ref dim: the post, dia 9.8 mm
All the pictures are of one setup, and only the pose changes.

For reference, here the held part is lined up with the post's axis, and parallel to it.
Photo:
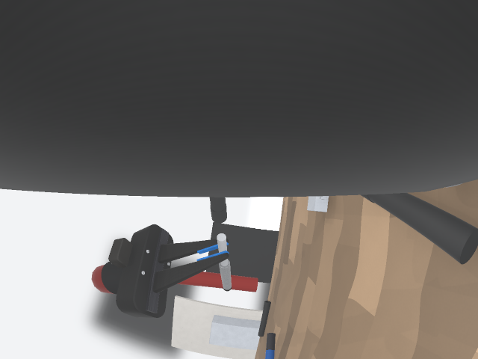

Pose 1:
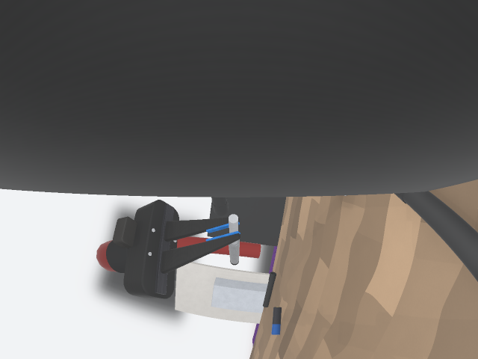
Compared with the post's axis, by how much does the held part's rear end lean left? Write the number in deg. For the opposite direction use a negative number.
1.3
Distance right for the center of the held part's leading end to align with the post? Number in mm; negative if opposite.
11.0
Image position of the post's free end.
(233,218)
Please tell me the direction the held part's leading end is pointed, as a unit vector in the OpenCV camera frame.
[0.01, 0.61, 0.80]

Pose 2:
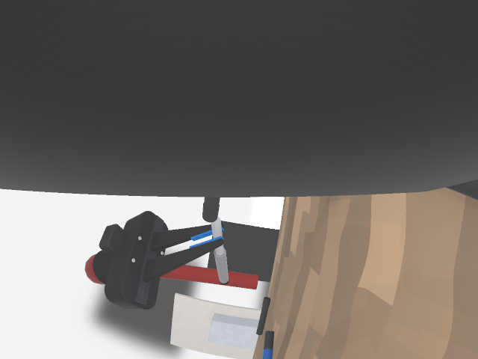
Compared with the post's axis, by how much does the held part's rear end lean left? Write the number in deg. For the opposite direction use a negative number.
-9.4
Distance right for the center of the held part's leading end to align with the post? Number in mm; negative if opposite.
4.7
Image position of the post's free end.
(215,220)
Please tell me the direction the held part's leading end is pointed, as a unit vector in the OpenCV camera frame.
[-0.18, 0.73, 0.66]

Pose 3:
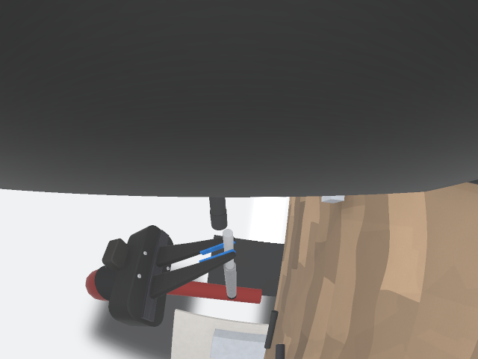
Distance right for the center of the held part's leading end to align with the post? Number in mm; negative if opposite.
7.0
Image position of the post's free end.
(227,232)
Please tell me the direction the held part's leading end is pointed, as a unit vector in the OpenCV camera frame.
[0.00, 0.87, 0.50]

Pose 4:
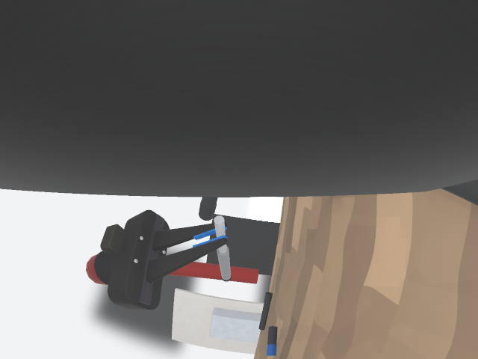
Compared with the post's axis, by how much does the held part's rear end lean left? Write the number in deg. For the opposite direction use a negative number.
-13.4
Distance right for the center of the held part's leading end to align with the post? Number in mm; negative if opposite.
11.1
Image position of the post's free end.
(219,219)
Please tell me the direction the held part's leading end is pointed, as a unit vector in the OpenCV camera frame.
[-0.25, 0.70, 0.68]

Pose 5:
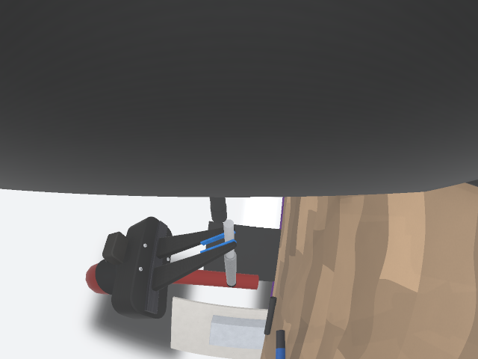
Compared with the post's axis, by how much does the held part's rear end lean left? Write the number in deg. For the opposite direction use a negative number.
0.2
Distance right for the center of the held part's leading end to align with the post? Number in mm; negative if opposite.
8.1
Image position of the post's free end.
(228,223)
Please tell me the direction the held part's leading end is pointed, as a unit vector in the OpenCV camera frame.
[-0.01, 0.75, 0.66]

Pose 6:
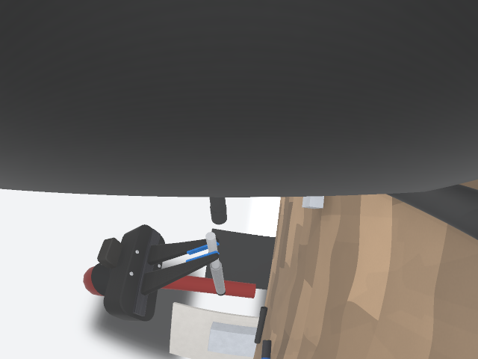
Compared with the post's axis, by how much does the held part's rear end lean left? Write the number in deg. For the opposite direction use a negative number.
0.0
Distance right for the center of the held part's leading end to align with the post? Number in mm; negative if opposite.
-10.4
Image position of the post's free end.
(210,235)
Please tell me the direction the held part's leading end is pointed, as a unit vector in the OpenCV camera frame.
[-0.01, 0.77, 0.64]

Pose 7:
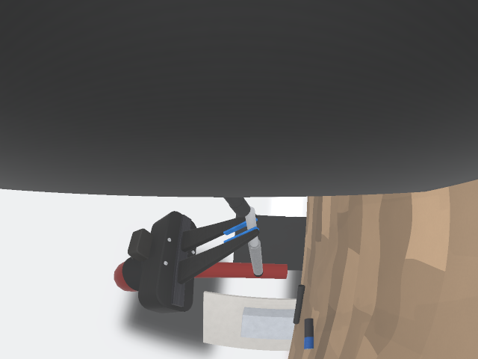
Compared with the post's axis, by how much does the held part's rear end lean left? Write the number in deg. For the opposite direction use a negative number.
16.6
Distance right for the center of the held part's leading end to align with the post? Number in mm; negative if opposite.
5.5
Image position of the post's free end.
(249,210)
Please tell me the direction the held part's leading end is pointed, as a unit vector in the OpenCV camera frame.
[0.40, 0.62, 0.68]
